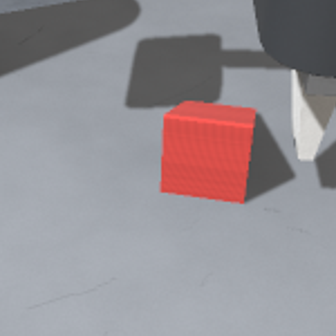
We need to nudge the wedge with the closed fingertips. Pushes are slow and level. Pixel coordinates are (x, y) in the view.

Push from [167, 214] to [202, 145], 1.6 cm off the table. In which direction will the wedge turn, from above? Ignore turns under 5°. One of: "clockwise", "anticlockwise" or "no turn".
no turn
